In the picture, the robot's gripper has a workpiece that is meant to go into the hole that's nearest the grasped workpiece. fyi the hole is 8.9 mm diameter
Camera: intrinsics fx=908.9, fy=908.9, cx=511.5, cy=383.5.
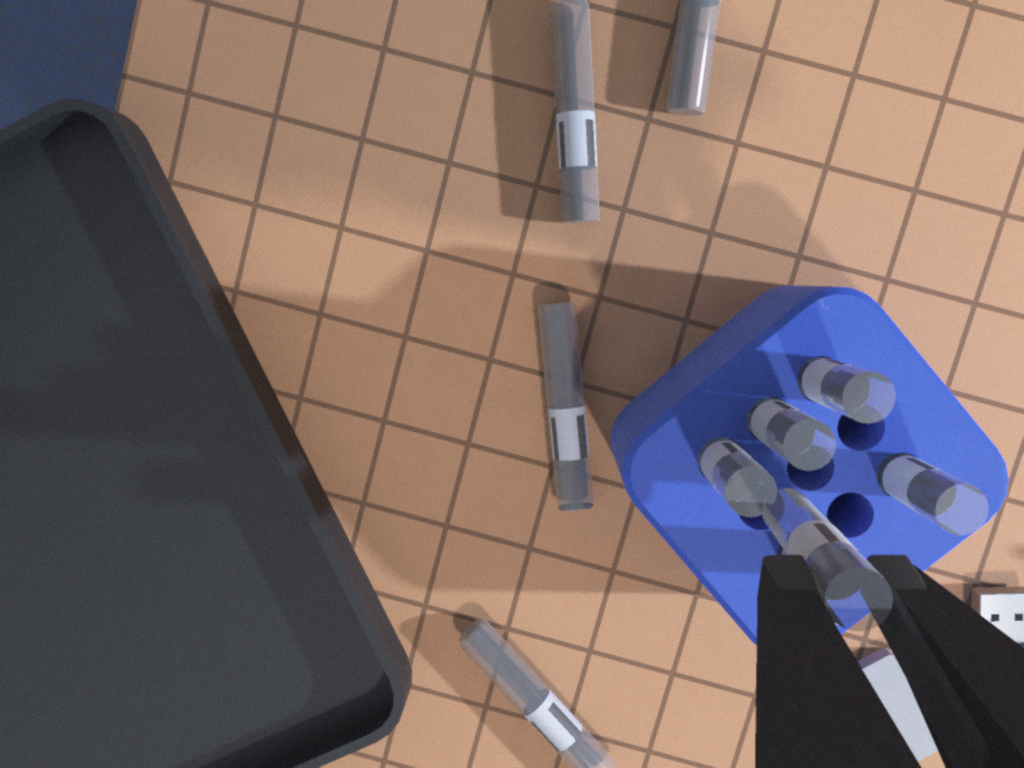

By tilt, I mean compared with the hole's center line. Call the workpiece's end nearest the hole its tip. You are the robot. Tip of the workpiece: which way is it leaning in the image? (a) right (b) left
a

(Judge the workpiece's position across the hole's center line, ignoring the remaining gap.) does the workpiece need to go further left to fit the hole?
yes

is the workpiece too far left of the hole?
no

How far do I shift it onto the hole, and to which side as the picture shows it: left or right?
2 mm to the left

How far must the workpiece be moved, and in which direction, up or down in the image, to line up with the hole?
3 mm down

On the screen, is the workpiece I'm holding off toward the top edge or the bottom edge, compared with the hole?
top
